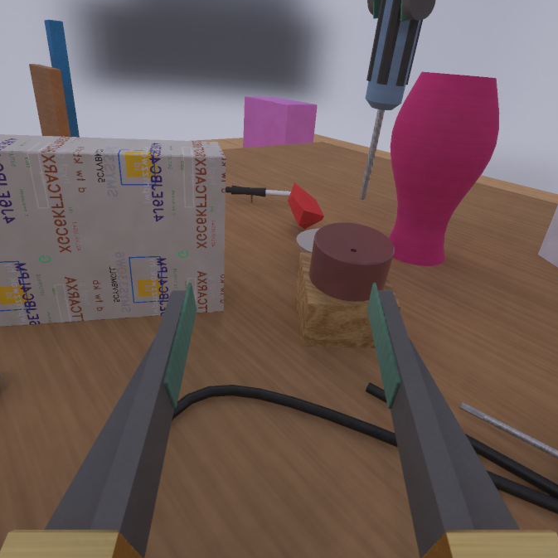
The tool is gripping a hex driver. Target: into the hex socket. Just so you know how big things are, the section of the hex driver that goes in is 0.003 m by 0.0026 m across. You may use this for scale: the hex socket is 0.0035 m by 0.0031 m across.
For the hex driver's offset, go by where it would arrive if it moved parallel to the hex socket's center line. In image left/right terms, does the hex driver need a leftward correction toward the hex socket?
No
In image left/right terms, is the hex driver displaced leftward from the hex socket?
Yes
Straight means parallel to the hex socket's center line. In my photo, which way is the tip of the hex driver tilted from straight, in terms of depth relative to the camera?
Toward the camera
